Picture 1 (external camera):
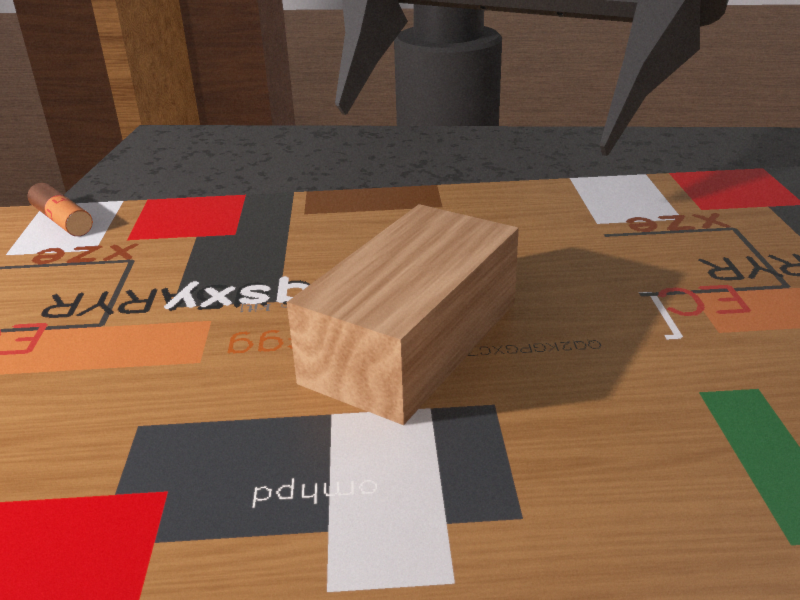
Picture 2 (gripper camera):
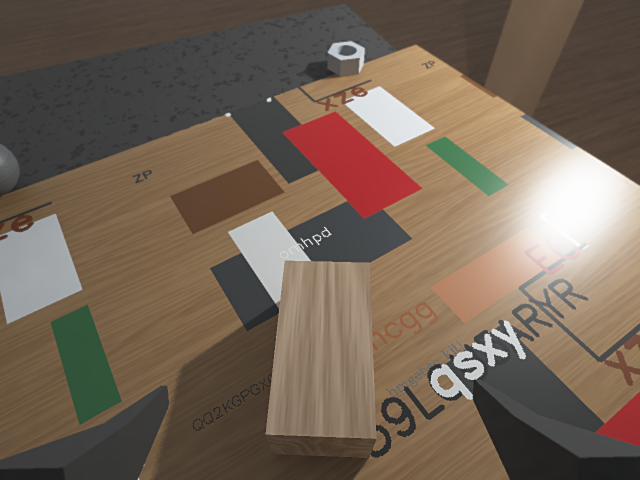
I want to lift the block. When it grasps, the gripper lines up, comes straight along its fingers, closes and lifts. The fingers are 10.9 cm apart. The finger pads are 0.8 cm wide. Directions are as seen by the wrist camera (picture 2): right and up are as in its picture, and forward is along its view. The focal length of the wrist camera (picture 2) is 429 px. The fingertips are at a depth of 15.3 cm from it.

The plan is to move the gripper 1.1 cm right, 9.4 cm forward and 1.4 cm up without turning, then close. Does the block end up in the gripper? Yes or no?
Yes

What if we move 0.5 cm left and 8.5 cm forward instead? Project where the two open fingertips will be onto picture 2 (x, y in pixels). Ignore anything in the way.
(213, 339) and (409, 335)

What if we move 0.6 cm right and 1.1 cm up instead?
(185, 362) and (490, 357)

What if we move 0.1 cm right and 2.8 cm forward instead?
(194, 371) and (452, 366)

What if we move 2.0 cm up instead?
(168, 339) and (473, 334)
